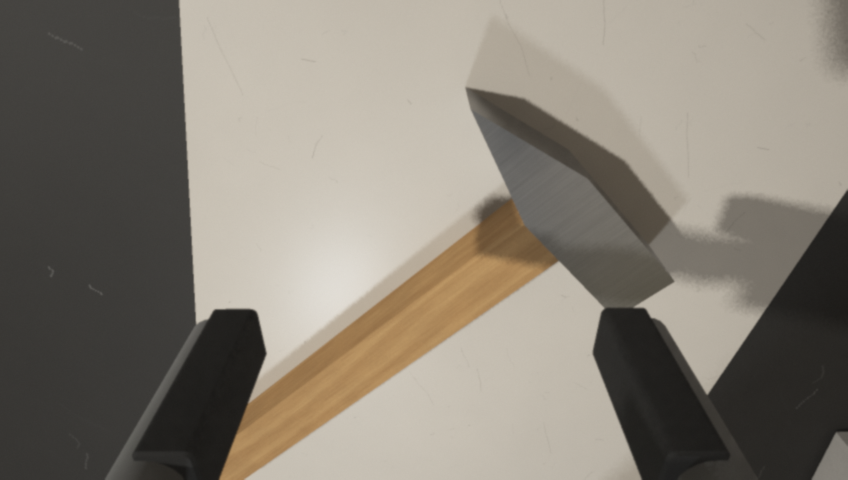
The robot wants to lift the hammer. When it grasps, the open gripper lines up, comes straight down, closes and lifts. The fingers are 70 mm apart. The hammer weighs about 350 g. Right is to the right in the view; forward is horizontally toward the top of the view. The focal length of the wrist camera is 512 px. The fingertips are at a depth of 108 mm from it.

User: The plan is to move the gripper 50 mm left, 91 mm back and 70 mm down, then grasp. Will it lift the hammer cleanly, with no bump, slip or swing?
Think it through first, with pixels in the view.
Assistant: Open fingertips: (224, 385) and (390, 385)
Their height above the table: 10 mm
Way in: clear.
The fingers overlap it by 7 mm from their tips.
Width at the pads: 45 mm
Once gripped, the pads press on it about 20° from head-on.
Weight: about 350 g
Center of mass: (539, 239), 109 mm horizontally from the middle of where it's gripped
That's more twist than the pads can resist.
Answer: No.

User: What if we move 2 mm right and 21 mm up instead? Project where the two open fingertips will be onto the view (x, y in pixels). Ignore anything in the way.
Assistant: (242, 414) and (642, 413)

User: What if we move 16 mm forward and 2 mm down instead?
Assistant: (252, 264) and (607, 263)
